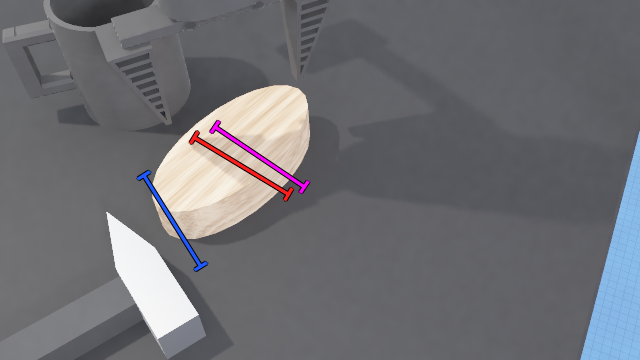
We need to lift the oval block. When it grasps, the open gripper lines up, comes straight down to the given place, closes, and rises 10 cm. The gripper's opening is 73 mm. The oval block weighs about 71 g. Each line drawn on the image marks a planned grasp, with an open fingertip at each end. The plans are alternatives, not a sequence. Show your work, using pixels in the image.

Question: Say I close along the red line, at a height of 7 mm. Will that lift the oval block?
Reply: Open fingertips: [194, 137] and [288, 194]
Way in: clear.
The fingers overlap it by 17 mm from their tips.
Width at the pads: 54 mm
Once gripped, the pads press on it head-on.
Weight: about 71 g
Center of mass: [236, 158], 2 mm horizontally from the middle of where it's gripped
The pads can hold that.
Answer: Yes

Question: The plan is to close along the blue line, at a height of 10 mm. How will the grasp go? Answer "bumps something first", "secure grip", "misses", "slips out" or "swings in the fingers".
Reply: Open fingertips: [143, 175] and [200, 266]
Way in: clear.
The fingers overlap it by 15 mm from their tips.
They meet a corner or a slope.
That's too steep for friction to hold.
Answer: slips out
